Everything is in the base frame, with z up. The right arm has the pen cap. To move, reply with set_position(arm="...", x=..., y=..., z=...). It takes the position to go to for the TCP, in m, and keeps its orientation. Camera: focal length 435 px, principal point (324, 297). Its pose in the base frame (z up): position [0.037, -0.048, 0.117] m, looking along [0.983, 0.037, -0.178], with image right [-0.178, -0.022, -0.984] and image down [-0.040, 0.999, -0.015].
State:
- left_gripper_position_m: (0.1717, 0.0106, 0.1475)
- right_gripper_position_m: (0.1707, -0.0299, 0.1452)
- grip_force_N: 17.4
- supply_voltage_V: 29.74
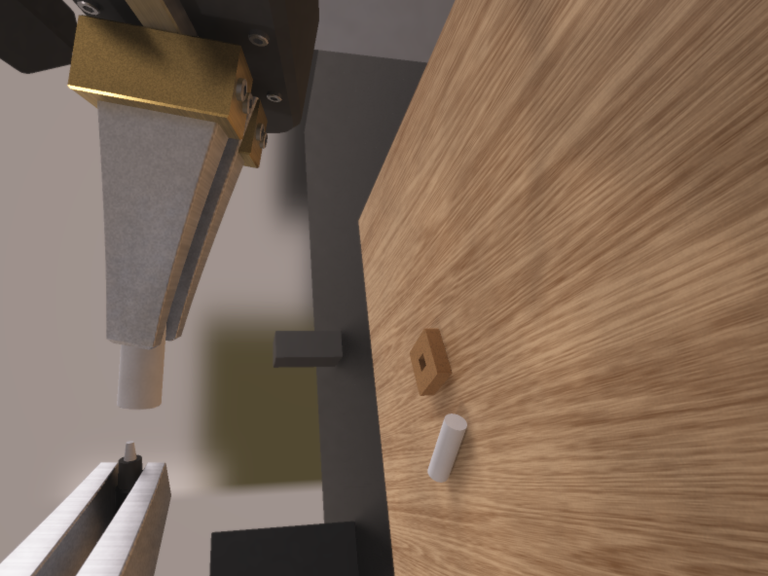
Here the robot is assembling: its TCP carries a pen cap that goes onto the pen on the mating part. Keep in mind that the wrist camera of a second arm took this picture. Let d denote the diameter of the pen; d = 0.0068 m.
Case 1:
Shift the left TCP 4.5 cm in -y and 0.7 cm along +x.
set_position(arm="left", x=0.1787, y=-0.0344, z=0.1475)
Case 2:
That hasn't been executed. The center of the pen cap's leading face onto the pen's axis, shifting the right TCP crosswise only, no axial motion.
set_position(arm="right", x=0.1675, y=-0.0299, z=0.1472)
